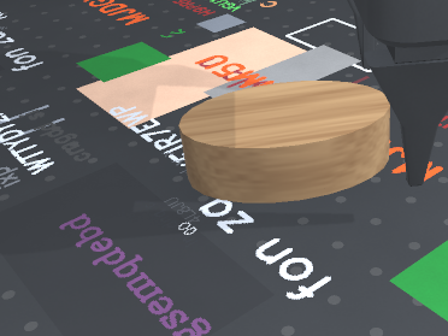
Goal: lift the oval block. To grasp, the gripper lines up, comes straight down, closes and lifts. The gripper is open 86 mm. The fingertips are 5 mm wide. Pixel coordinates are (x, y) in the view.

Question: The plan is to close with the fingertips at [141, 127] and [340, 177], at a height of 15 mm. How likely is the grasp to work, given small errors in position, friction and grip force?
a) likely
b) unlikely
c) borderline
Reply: b
